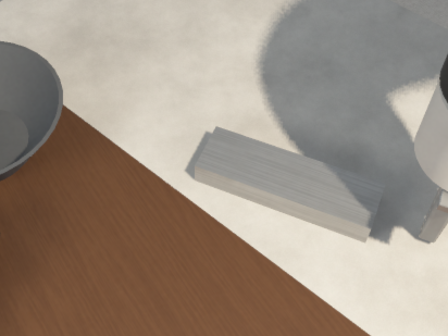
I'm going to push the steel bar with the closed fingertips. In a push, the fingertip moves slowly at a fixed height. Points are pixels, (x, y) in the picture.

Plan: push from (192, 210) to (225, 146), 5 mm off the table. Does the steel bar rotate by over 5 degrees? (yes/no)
yes
